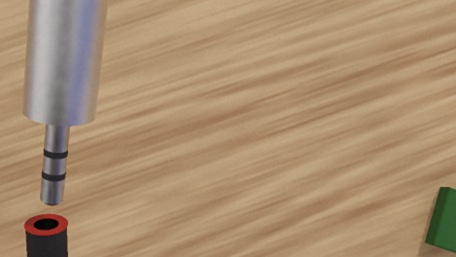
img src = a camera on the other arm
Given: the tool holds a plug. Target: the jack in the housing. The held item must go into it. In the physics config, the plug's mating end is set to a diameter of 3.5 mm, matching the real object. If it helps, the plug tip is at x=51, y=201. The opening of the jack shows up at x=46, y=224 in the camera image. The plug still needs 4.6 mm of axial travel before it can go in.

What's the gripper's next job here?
Swing the plug's tail end 6° to the left, pivoting on its tip. Move the plug 1 mm to the left and 2 mm further from the camera. Then push it straight in.
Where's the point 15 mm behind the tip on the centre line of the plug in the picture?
x=59, y=106
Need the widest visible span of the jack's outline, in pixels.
26
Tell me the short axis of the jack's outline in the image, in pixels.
12
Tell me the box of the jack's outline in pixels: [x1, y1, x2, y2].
[33, 218, 58, 230]
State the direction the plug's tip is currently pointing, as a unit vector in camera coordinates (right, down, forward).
[-0.13, 0.94, 0.33]
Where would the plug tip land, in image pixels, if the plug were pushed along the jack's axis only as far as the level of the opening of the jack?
x=52, y=229
